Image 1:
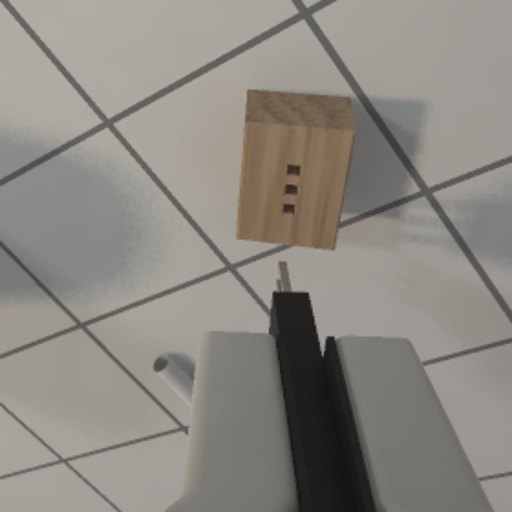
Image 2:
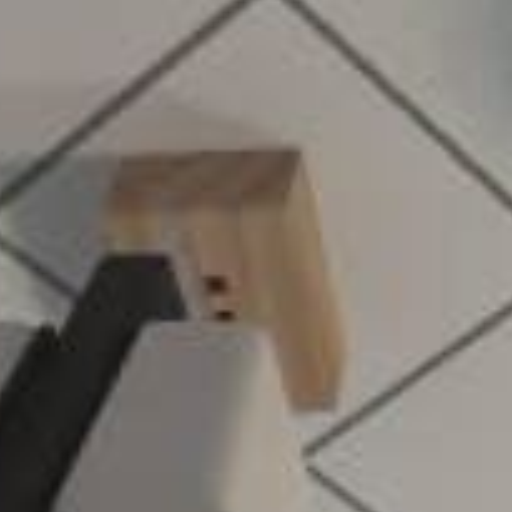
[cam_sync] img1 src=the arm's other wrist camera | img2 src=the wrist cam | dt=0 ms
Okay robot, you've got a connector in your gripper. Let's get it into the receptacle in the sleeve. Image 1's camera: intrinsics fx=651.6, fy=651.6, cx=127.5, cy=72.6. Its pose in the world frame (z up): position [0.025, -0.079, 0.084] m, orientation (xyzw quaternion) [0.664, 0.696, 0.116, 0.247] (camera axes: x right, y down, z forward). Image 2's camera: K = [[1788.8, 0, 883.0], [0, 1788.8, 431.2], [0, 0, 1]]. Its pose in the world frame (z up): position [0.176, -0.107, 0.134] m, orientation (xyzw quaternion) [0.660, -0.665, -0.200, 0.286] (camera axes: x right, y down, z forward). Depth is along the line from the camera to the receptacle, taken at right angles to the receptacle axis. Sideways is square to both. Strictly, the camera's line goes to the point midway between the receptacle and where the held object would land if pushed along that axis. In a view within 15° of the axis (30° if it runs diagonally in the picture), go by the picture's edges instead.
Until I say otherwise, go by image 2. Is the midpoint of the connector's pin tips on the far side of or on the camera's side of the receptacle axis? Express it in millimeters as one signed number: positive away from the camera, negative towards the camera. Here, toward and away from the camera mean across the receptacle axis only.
-10.0

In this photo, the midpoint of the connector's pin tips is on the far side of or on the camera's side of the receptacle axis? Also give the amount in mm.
camera's side, 10.0 mm

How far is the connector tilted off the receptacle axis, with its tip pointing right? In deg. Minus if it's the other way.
6

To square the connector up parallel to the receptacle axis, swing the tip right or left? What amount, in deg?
left, 6°

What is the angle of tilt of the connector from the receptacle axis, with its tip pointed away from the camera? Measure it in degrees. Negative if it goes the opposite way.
-3
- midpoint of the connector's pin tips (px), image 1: (280, 282)
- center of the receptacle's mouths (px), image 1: (291, 190)
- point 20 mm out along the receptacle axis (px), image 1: (296, 302)
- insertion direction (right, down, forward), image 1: [0.19, -0.49, 0.85]
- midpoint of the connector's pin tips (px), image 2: (186, 262)
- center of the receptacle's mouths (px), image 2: (222, 320)
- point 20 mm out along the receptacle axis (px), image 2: (179, 480)
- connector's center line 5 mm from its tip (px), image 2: (166, 301)
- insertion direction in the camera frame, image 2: [-0.12, -0.64, 0.76]
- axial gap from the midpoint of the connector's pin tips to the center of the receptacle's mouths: 7.1 mm
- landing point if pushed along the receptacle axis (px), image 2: (202, 210)
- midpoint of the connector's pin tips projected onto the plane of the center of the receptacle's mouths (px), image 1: (279, 245)

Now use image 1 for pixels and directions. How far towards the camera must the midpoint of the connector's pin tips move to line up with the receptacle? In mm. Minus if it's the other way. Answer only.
10.5

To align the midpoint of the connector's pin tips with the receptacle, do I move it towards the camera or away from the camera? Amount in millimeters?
towards, 10.5 mm
